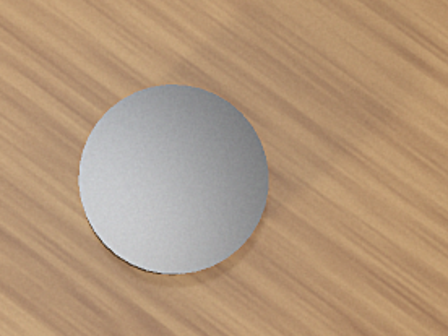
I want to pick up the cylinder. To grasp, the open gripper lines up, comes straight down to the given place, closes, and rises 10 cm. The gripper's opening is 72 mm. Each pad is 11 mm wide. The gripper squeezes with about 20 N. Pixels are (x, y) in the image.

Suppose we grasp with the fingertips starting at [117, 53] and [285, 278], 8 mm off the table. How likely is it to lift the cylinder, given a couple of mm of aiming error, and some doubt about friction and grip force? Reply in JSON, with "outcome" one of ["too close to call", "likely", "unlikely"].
{"outcome": "likely"}
